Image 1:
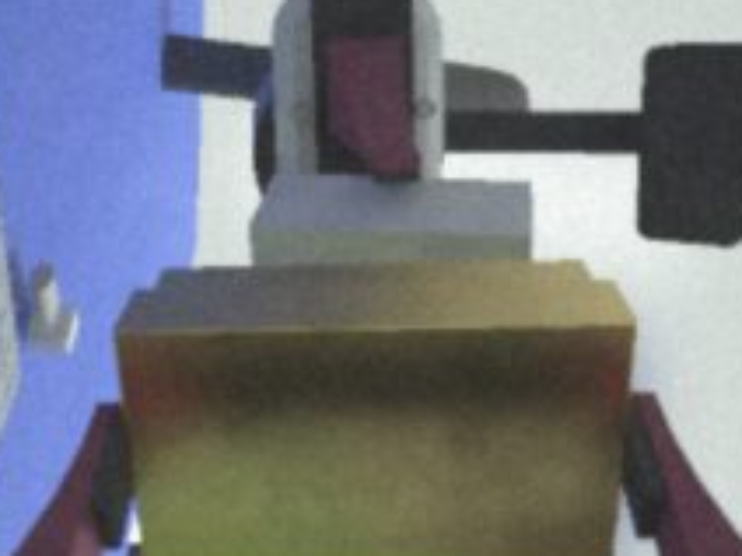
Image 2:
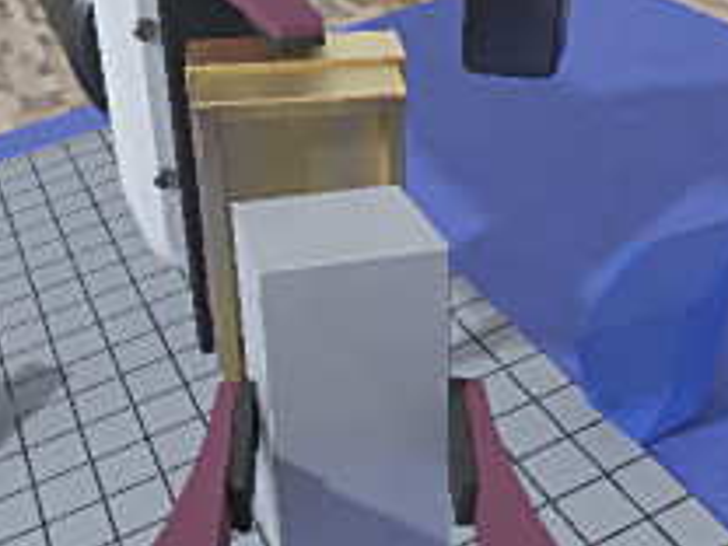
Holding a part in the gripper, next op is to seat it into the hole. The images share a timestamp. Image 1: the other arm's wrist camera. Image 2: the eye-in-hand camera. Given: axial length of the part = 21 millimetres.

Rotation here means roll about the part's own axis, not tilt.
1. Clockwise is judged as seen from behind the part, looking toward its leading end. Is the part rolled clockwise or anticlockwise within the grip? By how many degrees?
anticlockwise, 2°
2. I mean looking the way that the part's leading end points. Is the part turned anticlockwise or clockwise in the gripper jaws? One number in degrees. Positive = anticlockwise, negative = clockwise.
2
